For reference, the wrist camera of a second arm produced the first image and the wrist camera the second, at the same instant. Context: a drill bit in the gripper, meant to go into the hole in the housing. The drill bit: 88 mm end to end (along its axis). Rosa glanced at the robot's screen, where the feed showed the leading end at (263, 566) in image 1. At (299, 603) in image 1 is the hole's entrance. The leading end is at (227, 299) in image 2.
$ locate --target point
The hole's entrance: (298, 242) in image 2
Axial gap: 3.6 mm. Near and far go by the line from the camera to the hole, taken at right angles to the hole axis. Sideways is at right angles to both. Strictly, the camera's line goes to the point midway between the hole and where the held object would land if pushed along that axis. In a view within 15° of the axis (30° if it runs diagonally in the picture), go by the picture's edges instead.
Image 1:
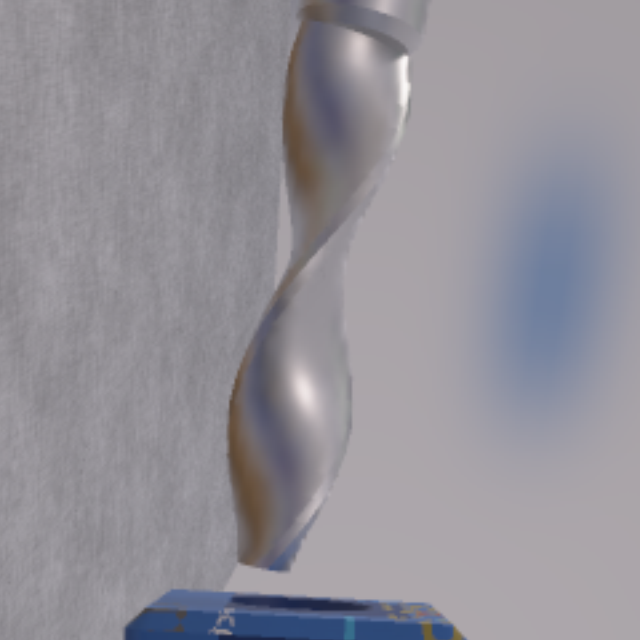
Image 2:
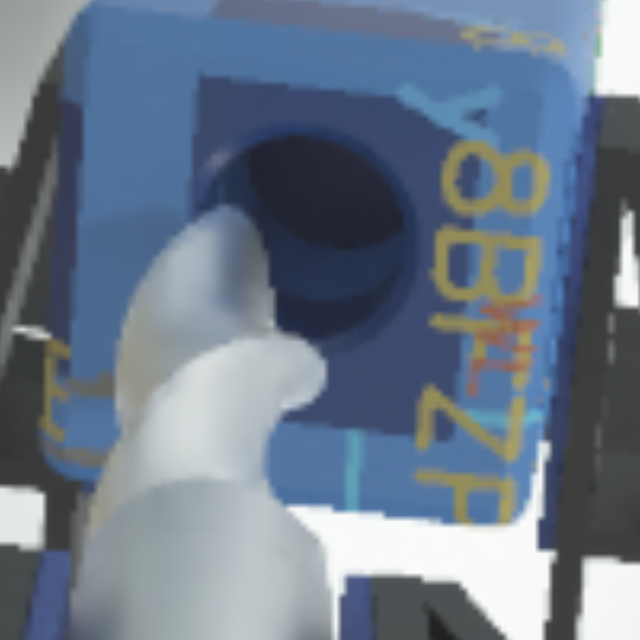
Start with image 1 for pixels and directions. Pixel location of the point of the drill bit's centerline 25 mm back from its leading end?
(311, 301)

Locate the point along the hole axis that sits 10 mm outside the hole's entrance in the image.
(304, 501)

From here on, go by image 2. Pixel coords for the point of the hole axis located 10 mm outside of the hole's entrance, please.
(275, 288)

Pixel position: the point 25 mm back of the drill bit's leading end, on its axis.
(216, 432)

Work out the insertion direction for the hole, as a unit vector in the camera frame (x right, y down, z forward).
[0.11, -0.32, 0.94]

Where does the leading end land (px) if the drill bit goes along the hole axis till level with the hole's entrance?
(236, 283)

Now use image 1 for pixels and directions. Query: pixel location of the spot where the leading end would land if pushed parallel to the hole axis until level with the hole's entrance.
(261, 603)

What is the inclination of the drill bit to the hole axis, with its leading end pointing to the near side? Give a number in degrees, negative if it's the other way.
1

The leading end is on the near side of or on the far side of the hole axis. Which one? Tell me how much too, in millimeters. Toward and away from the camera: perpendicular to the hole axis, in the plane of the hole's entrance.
2.9 mm to the near side

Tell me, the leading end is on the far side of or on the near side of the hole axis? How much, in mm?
2.9 mm to the near side

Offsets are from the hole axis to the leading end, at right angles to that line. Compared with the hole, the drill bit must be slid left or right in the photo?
Right

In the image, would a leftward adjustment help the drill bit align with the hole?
No

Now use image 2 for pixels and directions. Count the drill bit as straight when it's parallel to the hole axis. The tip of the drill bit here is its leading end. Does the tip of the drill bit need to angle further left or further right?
Further right

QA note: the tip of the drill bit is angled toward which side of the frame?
Left

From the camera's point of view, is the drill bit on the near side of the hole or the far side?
The far side.

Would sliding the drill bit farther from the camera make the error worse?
Yes
